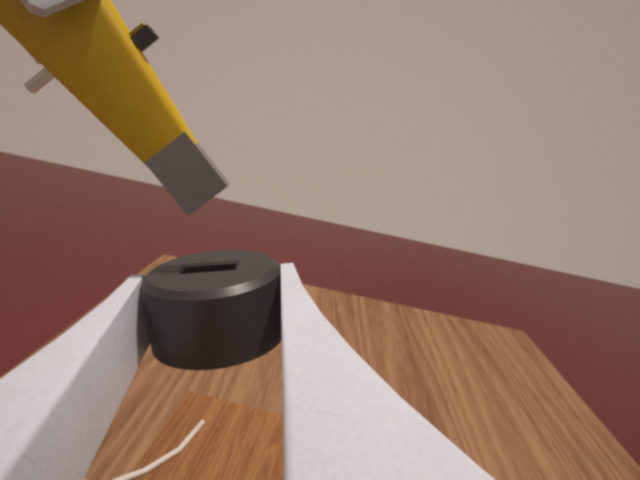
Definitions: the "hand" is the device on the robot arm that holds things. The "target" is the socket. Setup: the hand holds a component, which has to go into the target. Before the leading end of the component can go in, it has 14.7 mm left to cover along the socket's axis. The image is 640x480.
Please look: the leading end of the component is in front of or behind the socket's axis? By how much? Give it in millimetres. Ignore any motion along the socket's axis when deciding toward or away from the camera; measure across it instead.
in front, 0.7 mm
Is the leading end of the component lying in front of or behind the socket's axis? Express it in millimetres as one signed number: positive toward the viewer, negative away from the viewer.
0.7
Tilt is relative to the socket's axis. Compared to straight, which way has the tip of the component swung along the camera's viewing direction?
Toward the camera
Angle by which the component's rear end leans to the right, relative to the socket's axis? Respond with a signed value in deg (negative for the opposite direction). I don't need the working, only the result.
-32
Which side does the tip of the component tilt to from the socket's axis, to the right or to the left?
right
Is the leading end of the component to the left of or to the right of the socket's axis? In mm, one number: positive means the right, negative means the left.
1.8
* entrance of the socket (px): (208, 266)
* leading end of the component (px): (209, 200)
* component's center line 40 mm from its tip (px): (77, 33)
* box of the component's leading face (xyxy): [189, 185, 229, 215]
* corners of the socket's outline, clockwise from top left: (184, 264), (236, 260), (234, 269), (179, 273)
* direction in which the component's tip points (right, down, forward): [0.59, 0.78, 0.18]
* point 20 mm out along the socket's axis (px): (197, 174)
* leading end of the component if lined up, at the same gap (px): (200, 200)
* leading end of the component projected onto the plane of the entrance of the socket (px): (217, 266)
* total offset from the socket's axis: 1.9 mm
